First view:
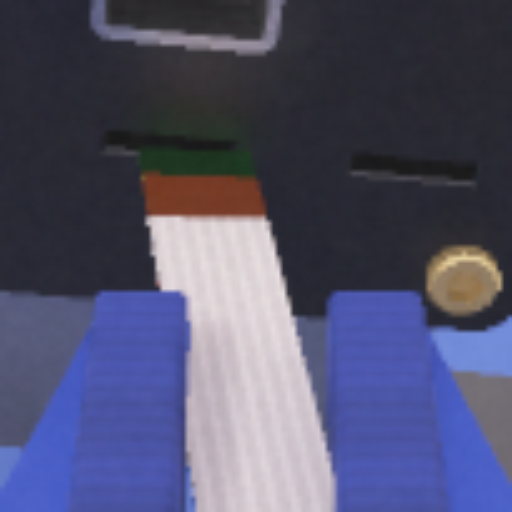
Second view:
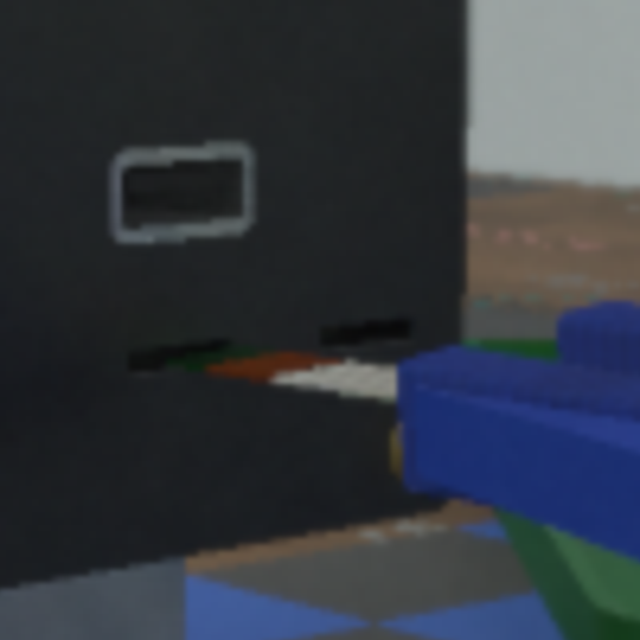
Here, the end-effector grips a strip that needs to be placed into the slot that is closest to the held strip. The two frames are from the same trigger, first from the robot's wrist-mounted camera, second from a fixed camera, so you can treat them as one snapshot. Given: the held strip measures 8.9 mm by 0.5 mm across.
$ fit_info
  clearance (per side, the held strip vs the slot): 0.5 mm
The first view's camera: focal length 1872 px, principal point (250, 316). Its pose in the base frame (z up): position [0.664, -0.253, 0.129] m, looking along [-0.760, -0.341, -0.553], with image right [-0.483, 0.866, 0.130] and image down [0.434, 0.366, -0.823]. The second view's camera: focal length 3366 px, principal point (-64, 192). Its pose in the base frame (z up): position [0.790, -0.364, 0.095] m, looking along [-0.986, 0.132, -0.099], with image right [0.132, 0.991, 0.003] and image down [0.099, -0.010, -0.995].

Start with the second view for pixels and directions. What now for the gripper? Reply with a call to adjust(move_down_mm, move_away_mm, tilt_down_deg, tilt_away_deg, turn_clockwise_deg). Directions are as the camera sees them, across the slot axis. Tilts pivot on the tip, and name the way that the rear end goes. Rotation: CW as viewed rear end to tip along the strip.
adjust(0.4, -1.8, 1, -5, 1)
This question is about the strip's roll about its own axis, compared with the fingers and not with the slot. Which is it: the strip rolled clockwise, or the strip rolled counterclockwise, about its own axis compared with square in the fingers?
clockwise
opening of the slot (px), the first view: (170, 147)
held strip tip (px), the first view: (193, 152)
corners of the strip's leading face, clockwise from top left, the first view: (137, 147), (249, 151), (249, 156), (137, 152)
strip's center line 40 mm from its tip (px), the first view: (262, 476)
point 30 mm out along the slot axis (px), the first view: (173, 368)
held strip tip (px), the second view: (205, 356)
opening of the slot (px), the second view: (182, 357)
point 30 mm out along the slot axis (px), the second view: (490, 410)
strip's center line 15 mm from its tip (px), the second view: (365, 380)
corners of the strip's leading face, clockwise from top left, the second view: (165, 360), (244, 346), (244, 352), (165, 366)
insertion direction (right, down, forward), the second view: [-0.63, -0.08, 0.77]
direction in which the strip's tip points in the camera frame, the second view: [-0.70, -0.08, 0.71]
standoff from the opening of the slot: 0.6 mm
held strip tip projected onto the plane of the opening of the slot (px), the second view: (200, 355)
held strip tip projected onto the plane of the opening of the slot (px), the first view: (193, 148)
